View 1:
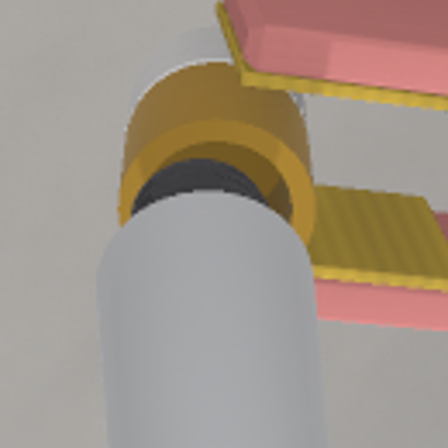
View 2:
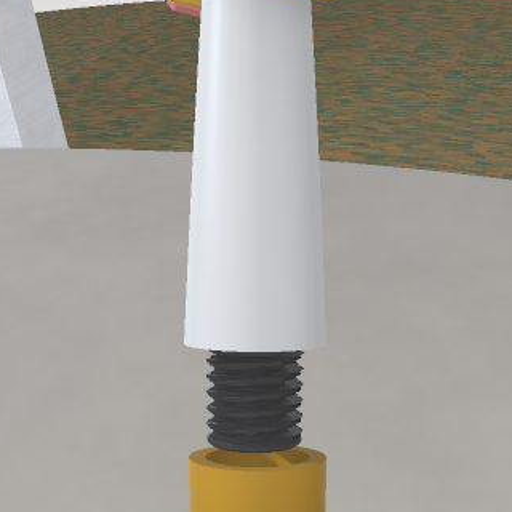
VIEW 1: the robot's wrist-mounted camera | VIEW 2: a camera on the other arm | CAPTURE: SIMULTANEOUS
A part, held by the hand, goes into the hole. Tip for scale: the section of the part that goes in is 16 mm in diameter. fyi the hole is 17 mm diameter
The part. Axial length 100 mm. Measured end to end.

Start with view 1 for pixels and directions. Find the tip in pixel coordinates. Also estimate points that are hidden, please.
(198, 219)
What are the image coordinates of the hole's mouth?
(216, 210)
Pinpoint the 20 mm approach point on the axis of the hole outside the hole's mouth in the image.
(216, 295)
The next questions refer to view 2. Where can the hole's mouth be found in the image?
(257, 456)
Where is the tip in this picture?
(254, 442)
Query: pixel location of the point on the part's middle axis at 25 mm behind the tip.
(255, 288)
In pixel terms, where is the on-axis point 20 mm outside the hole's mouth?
(258, 332)
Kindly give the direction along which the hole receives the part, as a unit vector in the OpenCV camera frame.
[0.00, 0.99, 0.15]
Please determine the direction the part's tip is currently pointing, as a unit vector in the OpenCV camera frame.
[0.00, 0.98, 0.20]
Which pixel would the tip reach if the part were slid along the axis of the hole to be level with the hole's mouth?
(254, 454)
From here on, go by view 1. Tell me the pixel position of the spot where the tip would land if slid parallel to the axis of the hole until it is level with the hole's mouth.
(199, 211)
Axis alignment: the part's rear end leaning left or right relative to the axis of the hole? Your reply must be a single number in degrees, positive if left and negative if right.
-3
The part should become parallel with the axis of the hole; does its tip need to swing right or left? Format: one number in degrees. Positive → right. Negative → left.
+3
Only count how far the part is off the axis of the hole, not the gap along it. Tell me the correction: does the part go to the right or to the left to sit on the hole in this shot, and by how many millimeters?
To the right, 2 millimeters
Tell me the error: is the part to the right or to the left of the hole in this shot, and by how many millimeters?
To the left, 2 millimeters
